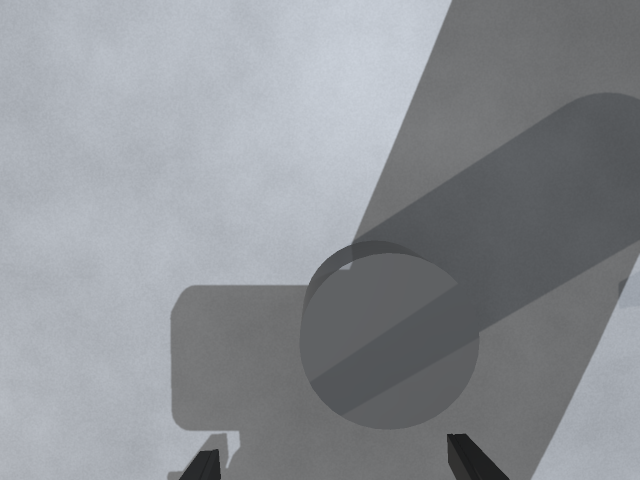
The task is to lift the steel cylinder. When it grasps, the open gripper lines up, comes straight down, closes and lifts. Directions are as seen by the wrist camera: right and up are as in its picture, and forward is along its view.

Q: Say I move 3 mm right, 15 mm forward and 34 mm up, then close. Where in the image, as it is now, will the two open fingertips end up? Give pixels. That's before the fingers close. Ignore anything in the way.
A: (239, 334) and (446, 320)

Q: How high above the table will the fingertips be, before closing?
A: 13 mm

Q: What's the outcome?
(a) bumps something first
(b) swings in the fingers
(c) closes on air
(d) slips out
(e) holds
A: a

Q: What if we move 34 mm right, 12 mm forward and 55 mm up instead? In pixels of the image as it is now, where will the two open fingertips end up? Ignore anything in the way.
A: (339, 265) and (549, 252)
